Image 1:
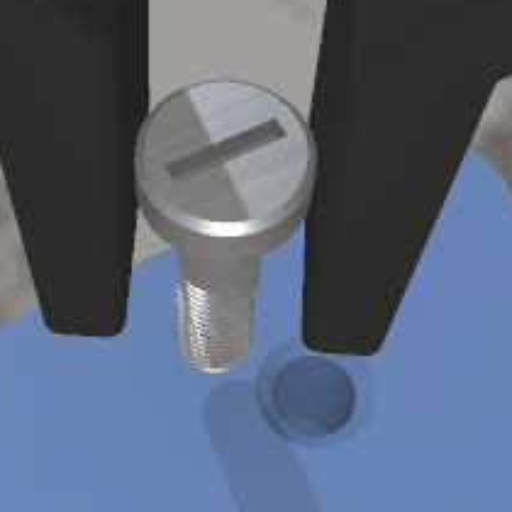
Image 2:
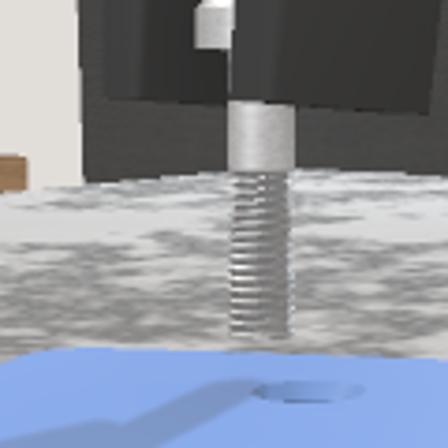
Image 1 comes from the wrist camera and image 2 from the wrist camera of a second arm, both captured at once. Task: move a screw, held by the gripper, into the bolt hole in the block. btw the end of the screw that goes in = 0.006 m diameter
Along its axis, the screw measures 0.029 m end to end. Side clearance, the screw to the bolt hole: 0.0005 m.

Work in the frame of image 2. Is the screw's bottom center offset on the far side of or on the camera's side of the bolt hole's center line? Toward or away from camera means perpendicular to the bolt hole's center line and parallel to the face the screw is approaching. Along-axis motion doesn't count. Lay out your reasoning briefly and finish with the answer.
Image 2: bottom at (260, 336), bolt hole at (309, 391)
Image 1: bottom at (213, 339), bolt hole at (315, 389)
Let g be the gap along the axis, d the offset away from image 2's camera, and s the offset to the right in image 2
s ≈ -4.1 mm
In image 2 it looks 4.9 mm out along the axis: 0.98 g + 0.2 d = 4.9
In image 1 it looks -8.8 mm across the axis (right is positive): -0.86 d + 0.52 s = -8.8
Solving: g = 3.4 mm, d = 7.8 mm
Answer: far side
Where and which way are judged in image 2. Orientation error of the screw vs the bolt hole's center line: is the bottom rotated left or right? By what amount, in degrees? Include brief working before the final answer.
Bottom at (260, 336)
10 mm back along its center line: (261, 222)
If it were straight, that would be at (258, 222)
The difference has a component of 2.8 px right
At about 11.52 px/mm, that's 2.8 / 11.52 = 0.2 mm
Its top leans asin(0.2 / 10) = 1° that way, so its bottom points left
Answer: left, 1 degree
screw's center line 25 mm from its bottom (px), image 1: (224, 181)
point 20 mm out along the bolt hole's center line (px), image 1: (341, 289)
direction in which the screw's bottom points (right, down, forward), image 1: [-0.04, 0.48, 0.88]
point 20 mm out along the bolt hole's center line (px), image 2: (305, 151)
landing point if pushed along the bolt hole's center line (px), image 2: (261, 374)
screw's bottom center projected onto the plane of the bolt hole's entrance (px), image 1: (212, 355)
